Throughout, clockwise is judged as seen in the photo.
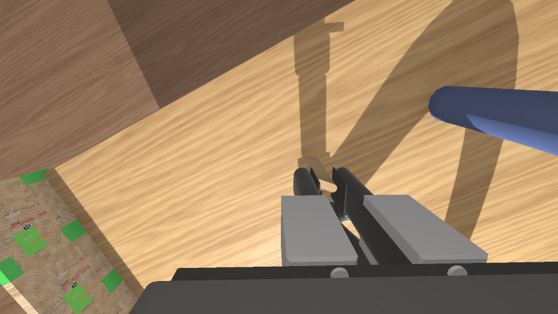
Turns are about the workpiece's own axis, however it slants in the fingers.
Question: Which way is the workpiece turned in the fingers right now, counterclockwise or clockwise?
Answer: Clockwise
